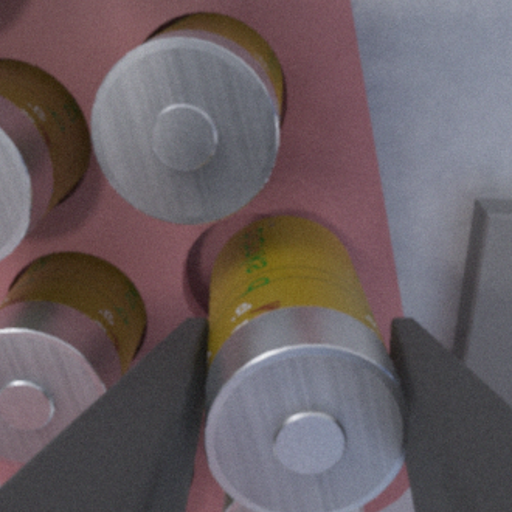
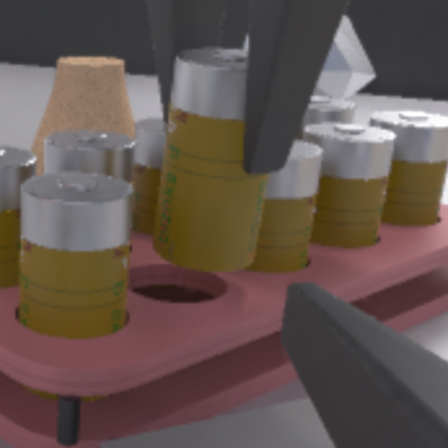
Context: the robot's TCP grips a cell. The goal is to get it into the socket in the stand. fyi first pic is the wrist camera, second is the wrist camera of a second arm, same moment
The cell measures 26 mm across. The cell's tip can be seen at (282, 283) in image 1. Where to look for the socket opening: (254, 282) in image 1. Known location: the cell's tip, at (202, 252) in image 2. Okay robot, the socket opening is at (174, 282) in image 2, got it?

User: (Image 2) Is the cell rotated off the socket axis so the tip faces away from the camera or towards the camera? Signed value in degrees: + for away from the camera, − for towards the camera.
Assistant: 3
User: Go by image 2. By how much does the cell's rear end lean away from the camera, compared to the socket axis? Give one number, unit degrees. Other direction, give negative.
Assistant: -3
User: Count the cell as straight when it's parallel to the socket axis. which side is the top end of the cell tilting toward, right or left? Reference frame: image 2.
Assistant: right
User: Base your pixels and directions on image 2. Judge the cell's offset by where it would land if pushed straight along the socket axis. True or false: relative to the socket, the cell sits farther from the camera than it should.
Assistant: False
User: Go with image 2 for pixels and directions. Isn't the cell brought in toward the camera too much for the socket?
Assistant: Yes
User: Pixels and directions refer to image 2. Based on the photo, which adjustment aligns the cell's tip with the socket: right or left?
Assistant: Left
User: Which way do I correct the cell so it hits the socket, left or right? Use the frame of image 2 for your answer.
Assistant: left
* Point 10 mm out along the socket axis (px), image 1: (251, 303)
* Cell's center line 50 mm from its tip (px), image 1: (309, 439)
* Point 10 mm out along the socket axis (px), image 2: (177, 247)
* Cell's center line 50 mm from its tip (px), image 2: (232, 57)
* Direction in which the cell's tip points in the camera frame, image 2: [-0.04, 0.90, 0.43]
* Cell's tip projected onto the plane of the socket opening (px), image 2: (199, 287)
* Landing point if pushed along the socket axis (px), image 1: (283, 263)
